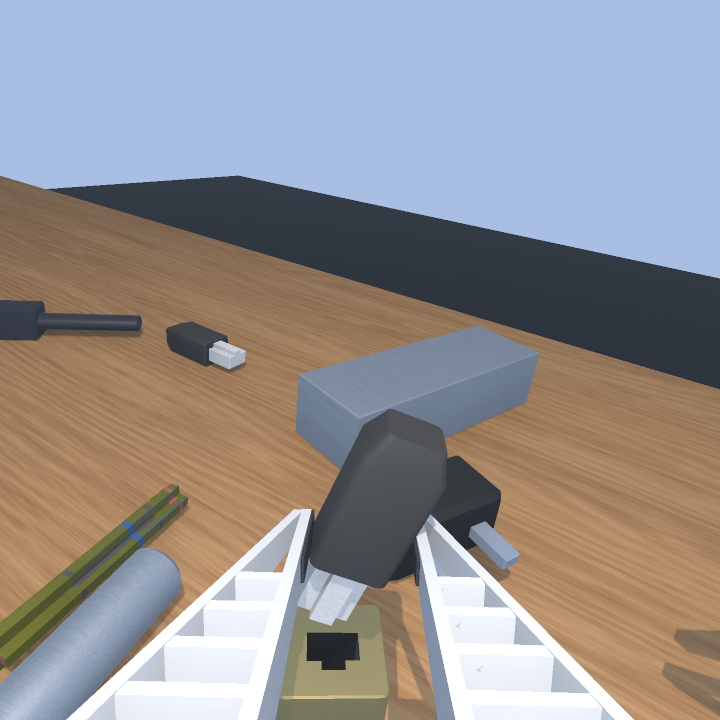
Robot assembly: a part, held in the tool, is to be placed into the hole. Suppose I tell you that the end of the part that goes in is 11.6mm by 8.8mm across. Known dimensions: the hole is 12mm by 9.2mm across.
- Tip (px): [321, 601]
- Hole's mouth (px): [333, 646]
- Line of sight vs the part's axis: 43°
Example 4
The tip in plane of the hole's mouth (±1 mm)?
No
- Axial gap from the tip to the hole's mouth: 14.2 mm
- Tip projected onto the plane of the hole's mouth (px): [317, 644]
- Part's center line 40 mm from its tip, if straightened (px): [336, 451]
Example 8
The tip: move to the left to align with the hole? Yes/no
No
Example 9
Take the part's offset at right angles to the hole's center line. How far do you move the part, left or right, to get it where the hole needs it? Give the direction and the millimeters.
3.6 mm right
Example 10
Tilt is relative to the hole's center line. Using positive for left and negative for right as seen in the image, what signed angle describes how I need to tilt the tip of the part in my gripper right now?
-17°
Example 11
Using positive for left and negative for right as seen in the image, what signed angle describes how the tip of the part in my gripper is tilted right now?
17°
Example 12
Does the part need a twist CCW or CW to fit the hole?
It needs a 5° twist CCW.
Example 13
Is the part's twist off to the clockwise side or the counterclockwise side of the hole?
clockwise
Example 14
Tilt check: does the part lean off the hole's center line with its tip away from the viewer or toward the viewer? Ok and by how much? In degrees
Toward, 1°
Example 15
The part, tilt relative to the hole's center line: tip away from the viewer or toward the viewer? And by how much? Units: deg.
Toward, 1°
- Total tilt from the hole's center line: 17°
